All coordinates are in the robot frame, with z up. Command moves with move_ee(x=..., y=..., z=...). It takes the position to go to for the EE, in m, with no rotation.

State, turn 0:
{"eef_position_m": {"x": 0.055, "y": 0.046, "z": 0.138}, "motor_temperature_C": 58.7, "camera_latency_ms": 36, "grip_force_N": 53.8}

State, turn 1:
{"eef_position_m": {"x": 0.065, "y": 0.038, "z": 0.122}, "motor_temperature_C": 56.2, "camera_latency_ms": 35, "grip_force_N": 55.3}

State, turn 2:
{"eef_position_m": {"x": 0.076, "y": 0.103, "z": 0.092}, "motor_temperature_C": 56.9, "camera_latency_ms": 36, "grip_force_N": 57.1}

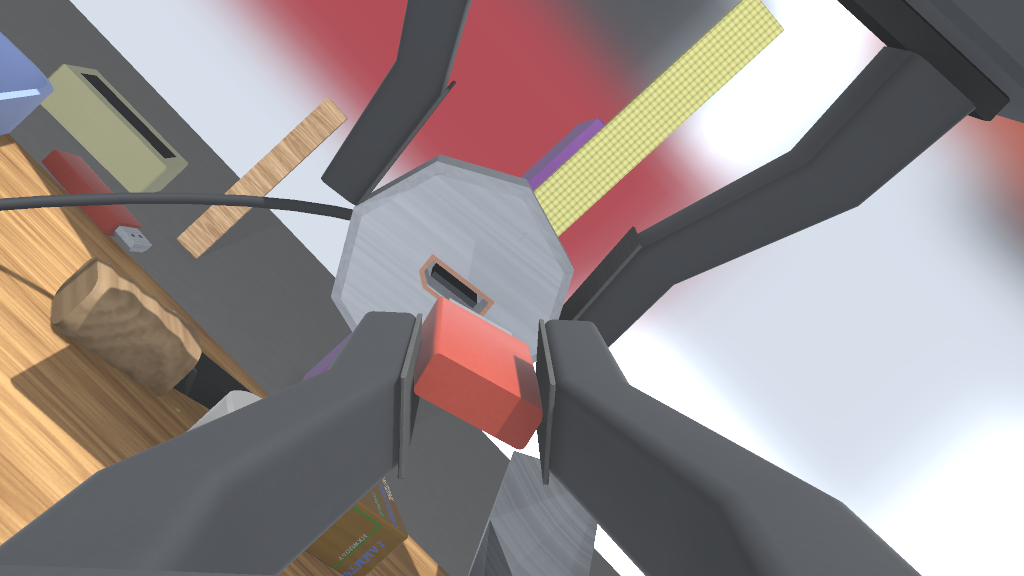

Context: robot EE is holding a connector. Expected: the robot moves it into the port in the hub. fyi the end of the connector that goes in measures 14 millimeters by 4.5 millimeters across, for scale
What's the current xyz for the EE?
{"x": 0.076, "y": 0.103, "z": 0.092}
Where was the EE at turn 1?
{"x": 0.065, "y": 0.038, "z": 0.122}
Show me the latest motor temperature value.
56.9 C
